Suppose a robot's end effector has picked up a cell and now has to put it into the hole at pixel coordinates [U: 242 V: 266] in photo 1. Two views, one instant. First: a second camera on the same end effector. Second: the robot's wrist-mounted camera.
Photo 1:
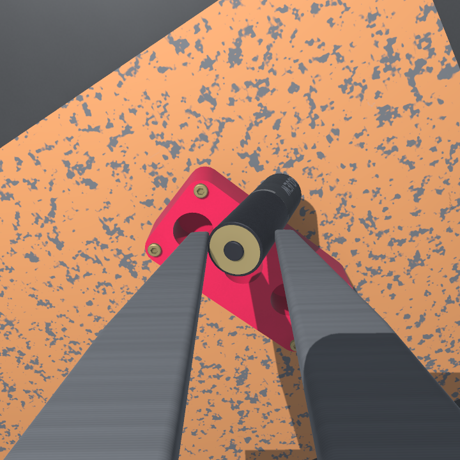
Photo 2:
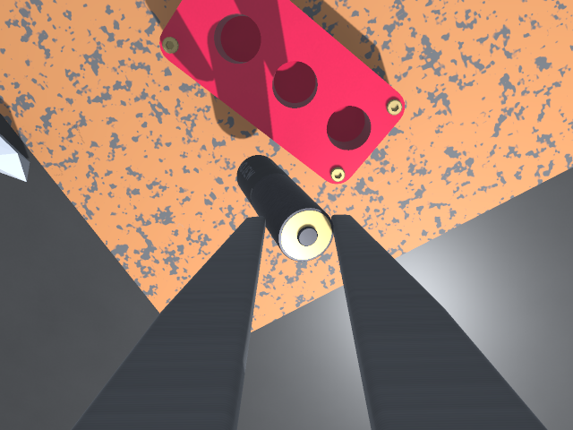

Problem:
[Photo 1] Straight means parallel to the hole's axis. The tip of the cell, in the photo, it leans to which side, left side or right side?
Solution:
right

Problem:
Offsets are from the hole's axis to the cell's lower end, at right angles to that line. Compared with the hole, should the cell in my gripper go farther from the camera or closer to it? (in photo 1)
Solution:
It should go farther from the camera.

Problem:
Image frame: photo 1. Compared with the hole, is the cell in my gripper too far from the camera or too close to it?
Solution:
It's too close to the camera.

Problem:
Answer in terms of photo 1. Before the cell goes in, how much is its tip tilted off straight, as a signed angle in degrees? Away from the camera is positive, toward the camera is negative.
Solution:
+4.3°

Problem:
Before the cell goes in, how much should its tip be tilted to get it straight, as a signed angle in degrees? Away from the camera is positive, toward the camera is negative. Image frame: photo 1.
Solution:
-4.3°

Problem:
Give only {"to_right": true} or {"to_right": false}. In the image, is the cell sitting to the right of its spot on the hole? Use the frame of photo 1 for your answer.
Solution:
{"to_right": true}
